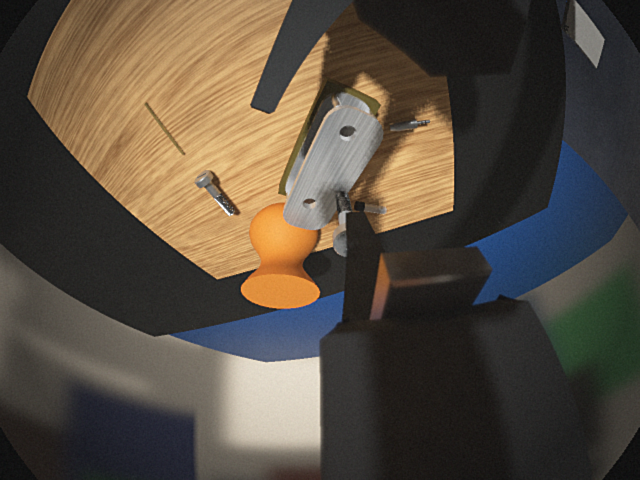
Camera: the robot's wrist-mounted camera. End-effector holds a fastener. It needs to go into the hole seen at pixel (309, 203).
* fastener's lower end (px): x=341, y=196
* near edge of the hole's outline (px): x=308, y=198
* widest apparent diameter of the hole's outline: 14 px
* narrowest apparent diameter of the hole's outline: 10 px
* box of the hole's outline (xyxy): [302, 198, 316, 208]
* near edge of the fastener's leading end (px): x=341, y=190
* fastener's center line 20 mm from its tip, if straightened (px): x=345, y=216
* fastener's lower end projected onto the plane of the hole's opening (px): x=341, y=193

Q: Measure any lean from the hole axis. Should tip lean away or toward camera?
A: toward

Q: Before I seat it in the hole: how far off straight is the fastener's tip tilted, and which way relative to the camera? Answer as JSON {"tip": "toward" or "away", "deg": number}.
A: {"tip": "away", "deg": 14}

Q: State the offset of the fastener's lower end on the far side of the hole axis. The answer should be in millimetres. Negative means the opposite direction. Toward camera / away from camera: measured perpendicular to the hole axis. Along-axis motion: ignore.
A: -7
